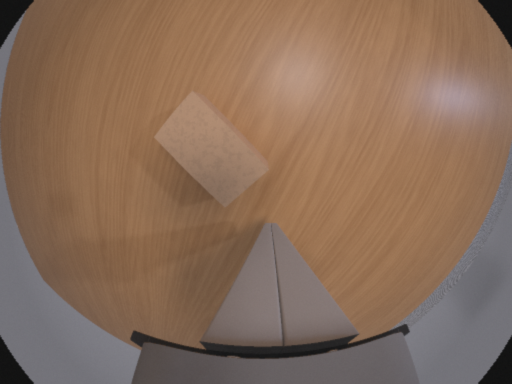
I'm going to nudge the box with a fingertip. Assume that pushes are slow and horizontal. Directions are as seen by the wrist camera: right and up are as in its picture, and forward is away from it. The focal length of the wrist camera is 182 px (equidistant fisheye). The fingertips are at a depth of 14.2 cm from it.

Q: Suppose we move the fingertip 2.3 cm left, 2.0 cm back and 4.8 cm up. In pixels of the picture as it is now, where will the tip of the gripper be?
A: (238, 165)

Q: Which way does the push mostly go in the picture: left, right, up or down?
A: up

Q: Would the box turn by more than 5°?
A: Yes.

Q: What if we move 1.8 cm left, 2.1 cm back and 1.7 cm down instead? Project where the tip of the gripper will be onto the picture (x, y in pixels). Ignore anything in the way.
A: (245, 259)

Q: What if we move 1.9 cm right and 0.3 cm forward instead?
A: (293, 228)
